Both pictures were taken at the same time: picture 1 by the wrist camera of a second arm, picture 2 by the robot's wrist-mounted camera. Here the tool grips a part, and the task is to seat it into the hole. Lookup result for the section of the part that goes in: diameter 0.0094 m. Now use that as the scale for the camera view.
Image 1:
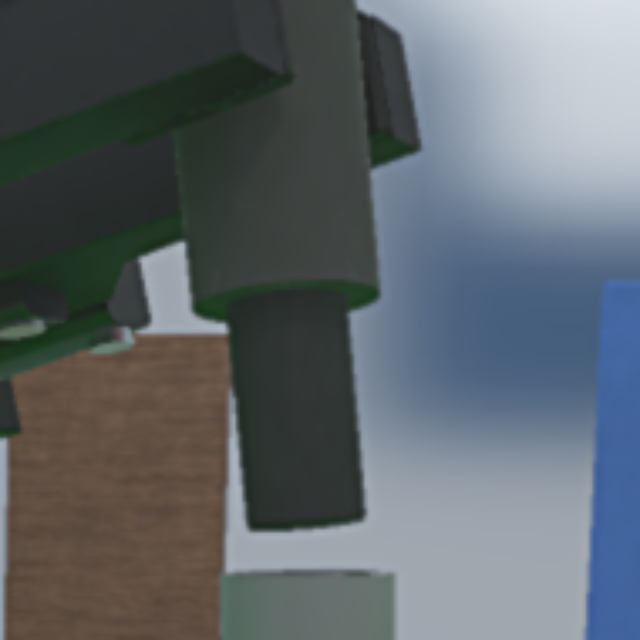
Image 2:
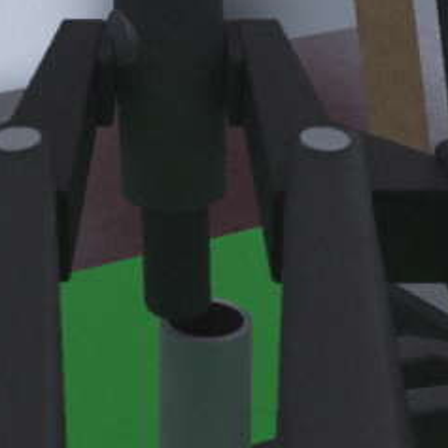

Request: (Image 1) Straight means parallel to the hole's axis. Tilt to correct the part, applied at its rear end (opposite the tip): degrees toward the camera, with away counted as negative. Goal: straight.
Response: 5°

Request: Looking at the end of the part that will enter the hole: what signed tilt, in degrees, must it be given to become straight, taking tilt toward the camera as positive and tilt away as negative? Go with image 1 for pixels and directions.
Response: -5°

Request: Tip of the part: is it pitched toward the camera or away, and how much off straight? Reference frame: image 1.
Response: Toward, 5°

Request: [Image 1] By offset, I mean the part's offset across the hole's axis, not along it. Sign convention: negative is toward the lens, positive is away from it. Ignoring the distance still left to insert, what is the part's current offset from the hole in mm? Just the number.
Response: 4.6

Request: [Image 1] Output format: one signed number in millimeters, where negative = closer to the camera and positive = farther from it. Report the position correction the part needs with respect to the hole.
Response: -4.6

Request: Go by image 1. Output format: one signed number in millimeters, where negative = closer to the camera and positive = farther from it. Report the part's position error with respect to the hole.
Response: 4.6

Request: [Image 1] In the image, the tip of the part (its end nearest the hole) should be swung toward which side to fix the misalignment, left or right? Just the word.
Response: left
